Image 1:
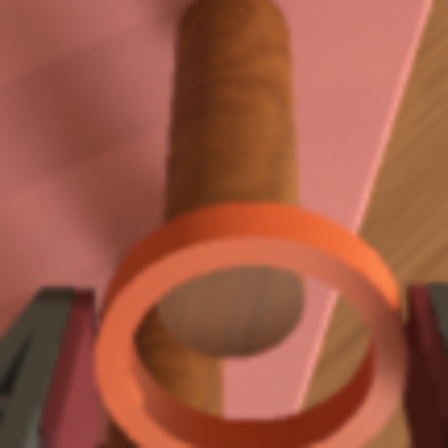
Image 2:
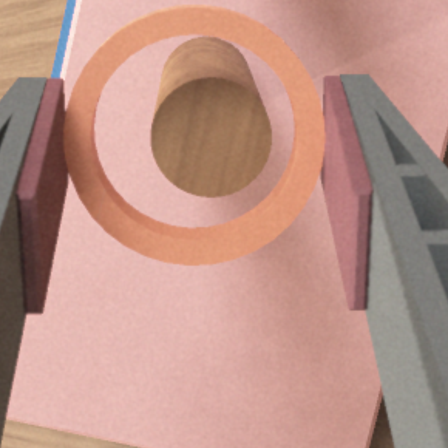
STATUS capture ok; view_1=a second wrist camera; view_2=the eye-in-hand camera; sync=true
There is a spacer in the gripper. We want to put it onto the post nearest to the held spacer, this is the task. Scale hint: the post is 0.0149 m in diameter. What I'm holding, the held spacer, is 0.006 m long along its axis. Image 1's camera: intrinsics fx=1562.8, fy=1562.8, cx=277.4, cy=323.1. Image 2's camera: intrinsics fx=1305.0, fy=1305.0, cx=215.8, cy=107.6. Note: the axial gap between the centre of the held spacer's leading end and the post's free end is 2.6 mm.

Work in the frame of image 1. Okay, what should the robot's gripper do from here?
It's lined up and straight, so slide it straight on.
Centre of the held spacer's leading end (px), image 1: (251, 328)
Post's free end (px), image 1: (231, 301)
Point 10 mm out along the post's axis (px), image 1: (230, 363)
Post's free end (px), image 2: (211, 137)
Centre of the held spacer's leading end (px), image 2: (194, 130)
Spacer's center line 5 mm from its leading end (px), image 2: (194, 136)
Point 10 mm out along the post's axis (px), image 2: (212, 152)
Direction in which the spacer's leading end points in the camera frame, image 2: [-0.02, -0.14, 0.99]
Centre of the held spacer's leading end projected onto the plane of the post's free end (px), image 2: (194, 126)
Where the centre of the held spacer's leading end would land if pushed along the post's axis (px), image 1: (251, 312)
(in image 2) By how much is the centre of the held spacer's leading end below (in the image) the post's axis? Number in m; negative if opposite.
-0.0014
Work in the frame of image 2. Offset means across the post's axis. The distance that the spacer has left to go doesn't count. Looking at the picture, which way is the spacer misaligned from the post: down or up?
Up
